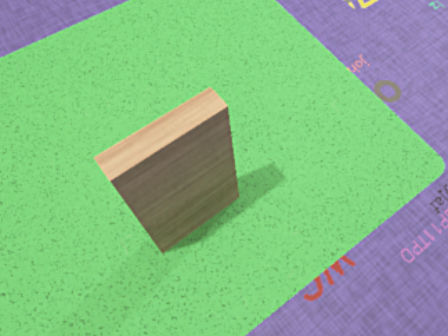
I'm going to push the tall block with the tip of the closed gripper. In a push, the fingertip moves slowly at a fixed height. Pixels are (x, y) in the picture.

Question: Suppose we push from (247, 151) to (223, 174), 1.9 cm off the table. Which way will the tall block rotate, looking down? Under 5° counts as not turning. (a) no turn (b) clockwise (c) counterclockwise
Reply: a
